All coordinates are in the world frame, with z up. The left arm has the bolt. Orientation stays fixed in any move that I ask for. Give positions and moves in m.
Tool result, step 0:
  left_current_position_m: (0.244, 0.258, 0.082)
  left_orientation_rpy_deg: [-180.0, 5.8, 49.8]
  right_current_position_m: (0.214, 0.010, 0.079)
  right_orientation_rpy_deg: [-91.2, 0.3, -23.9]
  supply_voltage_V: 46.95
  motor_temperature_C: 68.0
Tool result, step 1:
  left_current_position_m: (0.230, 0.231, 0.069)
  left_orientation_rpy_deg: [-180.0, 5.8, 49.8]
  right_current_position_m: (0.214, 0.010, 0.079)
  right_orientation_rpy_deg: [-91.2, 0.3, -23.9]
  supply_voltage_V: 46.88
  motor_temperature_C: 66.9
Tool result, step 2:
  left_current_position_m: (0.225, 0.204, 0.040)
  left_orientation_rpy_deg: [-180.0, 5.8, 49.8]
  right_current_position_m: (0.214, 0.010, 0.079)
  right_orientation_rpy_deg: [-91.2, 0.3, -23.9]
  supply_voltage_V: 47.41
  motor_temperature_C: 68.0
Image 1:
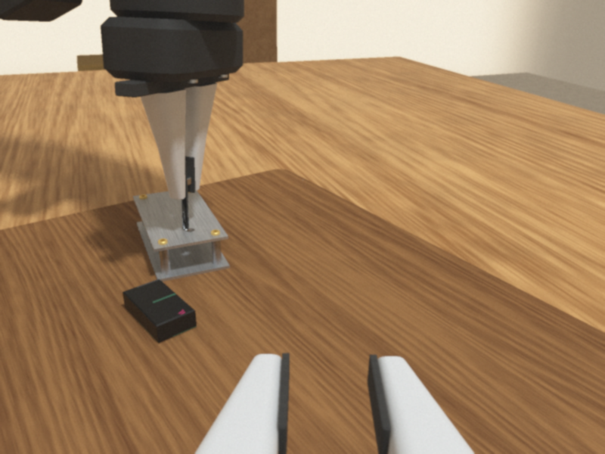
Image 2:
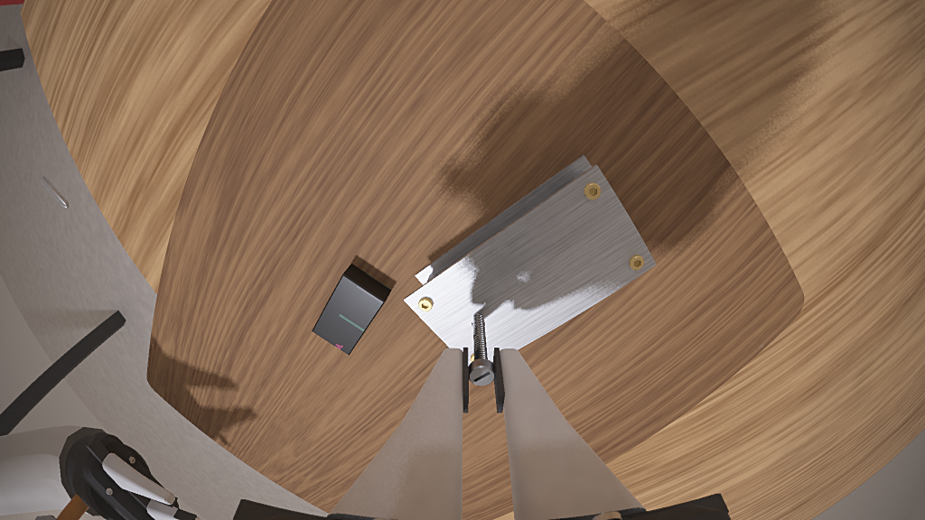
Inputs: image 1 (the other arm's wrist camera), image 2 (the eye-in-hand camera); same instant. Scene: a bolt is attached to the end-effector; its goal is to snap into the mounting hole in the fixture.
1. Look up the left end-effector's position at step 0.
(0.244, 0.258, 0.082)
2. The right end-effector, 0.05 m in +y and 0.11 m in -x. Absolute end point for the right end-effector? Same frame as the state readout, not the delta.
(0.104, 0.060, 0.079)
